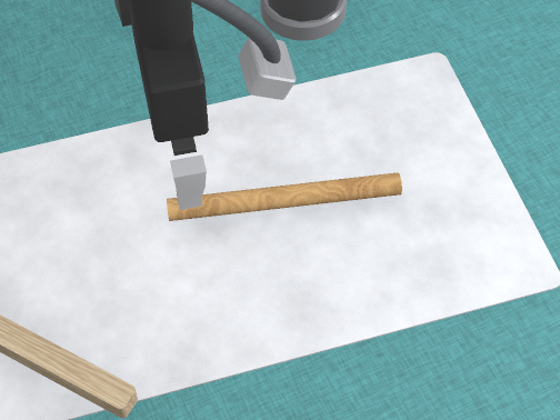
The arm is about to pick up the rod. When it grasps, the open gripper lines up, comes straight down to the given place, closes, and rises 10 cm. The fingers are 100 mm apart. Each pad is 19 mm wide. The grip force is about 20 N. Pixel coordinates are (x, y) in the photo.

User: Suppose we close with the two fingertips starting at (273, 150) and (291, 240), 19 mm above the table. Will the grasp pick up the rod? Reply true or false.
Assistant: false
